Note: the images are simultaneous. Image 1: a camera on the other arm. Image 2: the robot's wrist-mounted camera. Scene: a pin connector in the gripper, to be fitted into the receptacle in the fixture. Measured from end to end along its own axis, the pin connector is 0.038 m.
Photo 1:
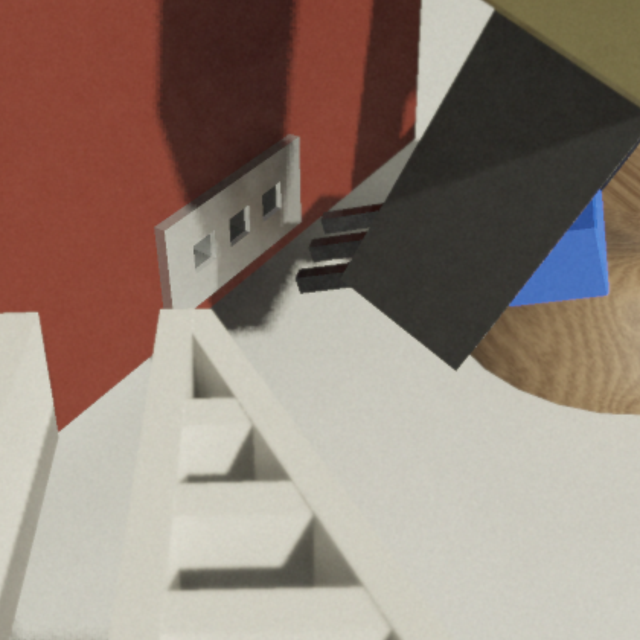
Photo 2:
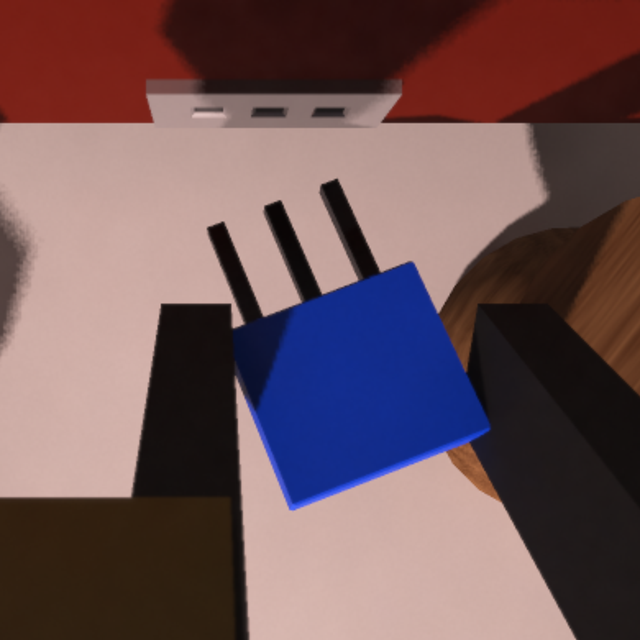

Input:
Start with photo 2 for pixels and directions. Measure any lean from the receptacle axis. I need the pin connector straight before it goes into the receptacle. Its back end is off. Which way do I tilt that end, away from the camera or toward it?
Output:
Away from the camera.
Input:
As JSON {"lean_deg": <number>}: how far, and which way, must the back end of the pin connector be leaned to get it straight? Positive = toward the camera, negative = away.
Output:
{"lean_deg": -16}
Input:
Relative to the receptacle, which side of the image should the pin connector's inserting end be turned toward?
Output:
Right
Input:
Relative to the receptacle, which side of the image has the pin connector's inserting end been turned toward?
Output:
Left
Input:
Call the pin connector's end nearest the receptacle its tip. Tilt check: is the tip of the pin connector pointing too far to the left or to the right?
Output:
left
